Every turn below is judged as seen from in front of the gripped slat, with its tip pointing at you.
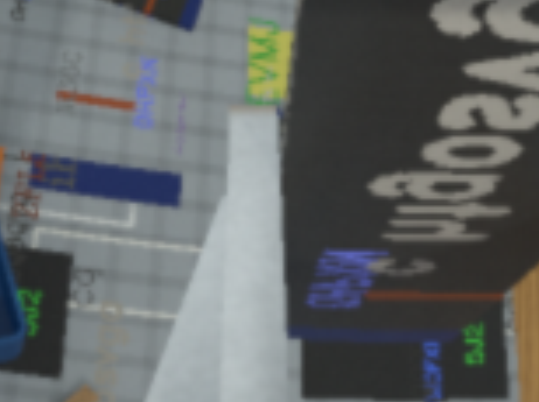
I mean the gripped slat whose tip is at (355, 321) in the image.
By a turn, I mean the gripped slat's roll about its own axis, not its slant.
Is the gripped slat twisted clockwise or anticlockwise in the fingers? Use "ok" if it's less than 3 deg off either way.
anticlockwise
